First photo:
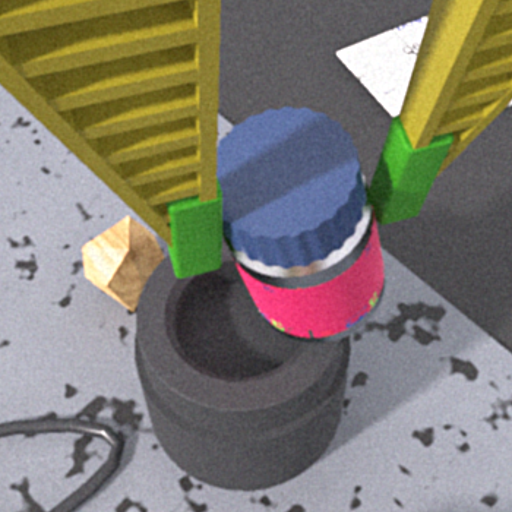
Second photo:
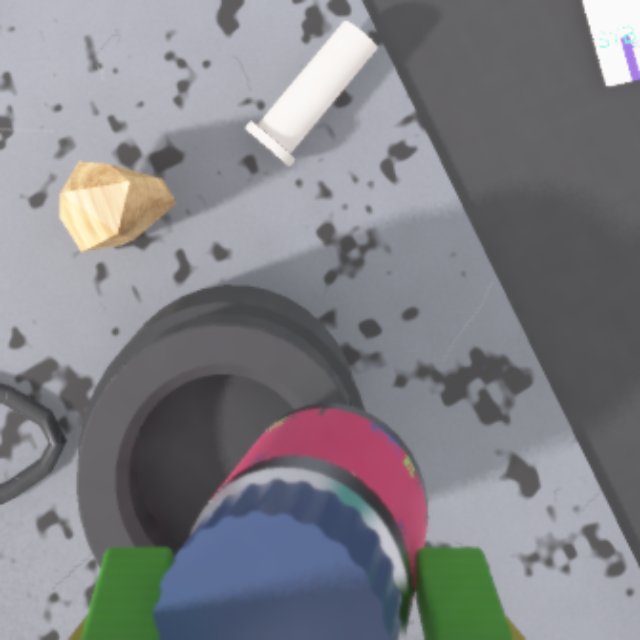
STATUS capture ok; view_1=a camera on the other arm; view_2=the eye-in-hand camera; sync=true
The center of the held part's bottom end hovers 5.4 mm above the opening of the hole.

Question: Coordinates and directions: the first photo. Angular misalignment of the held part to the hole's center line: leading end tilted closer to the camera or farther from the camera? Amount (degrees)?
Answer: Farther, 7 deg

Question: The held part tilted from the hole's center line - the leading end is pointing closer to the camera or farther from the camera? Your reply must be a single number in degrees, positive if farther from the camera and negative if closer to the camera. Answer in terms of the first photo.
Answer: 7

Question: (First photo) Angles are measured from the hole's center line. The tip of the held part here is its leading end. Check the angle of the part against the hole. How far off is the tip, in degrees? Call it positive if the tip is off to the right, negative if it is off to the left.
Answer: +11°

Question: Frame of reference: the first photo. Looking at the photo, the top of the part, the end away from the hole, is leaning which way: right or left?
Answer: left

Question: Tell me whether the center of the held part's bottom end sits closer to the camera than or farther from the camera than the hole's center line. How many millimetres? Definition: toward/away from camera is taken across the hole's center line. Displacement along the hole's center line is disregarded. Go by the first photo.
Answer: Farther, 4.1 mm
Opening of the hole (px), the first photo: (241, 311)
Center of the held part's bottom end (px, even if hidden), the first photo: (320, 284)
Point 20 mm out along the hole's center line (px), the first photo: (238, 263)
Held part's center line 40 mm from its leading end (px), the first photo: (290, 195)
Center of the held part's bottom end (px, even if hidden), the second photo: (335, 498)
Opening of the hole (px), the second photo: (221, 476)
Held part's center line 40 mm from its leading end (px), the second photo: (285, 607)
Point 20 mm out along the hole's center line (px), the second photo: (215, 514)
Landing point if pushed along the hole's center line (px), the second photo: (333, 488)
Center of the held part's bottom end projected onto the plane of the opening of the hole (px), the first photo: (319, 296)

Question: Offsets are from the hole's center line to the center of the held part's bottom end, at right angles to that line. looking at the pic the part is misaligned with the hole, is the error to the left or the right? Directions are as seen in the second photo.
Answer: to the right
